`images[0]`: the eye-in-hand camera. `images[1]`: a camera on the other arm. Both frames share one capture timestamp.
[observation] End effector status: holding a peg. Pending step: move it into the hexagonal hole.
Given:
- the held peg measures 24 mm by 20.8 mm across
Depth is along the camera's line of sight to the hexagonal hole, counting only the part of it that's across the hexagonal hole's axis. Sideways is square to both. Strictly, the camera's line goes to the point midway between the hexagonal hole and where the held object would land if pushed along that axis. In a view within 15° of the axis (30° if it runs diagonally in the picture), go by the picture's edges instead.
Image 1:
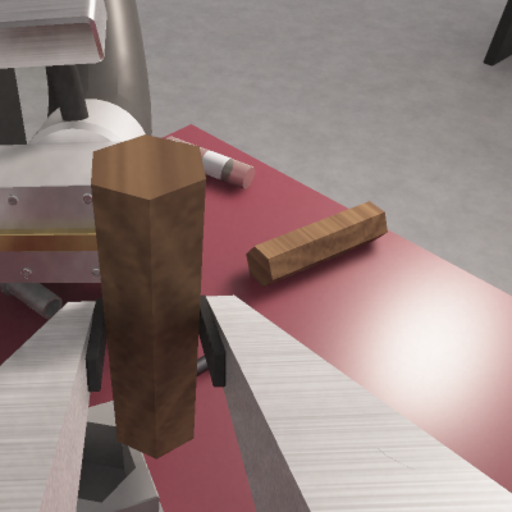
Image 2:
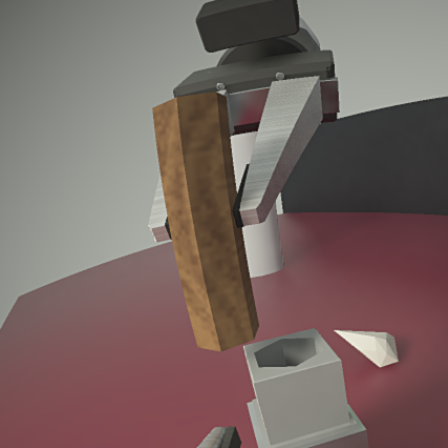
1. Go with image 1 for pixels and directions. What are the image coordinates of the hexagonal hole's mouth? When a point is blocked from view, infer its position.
(88, 458)
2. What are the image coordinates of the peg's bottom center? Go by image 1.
(154, 421)
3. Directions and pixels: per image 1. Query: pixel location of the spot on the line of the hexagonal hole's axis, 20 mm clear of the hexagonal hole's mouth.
(82, 420)
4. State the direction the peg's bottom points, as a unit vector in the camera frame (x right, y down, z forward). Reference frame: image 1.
[0.05, 0.74, 0.67]
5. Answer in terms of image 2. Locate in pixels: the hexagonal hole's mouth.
(287, 351)
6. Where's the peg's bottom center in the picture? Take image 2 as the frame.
(228, 336)
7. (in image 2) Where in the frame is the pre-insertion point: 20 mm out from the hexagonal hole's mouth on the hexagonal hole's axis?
(278, 300)
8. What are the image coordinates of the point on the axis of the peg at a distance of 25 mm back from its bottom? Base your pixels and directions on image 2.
(214, 268)
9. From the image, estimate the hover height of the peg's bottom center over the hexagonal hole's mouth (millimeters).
11.0 mm
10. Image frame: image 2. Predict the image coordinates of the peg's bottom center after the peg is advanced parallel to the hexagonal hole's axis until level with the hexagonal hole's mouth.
(235, 363)
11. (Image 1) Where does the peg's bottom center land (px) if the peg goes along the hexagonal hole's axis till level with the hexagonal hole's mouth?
(154, 442)
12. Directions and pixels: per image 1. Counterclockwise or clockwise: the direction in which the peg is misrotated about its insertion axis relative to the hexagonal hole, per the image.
clockwise
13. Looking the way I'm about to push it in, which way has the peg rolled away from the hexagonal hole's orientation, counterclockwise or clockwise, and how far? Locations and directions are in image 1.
Clockwise, 17°.
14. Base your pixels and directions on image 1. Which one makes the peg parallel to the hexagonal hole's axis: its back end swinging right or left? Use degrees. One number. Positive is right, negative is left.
1
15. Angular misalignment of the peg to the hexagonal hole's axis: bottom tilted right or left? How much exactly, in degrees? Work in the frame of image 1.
right, 1°
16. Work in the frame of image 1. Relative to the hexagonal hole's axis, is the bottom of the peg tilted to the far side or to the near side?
near side
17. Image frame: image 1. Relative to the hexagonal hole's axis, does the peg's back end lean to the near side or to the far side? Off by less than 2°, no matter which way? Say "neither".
far side
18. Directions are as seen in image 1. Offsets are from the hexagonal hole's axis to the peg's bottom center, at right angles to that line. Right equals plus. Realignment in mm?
-19.4 mm
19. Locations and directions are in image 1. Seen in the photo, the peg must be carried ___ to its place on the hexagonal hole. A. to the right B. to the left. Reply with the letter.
B
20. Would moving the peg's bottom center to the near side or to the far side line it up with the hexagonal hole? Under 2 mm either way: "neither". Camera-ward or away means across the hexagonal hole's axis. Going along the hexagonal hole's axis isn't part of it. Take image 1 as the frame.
near side
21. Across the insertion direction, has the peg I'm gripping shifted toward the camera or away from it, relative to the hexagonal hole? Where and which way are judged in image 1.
It has shifted away from the camera.
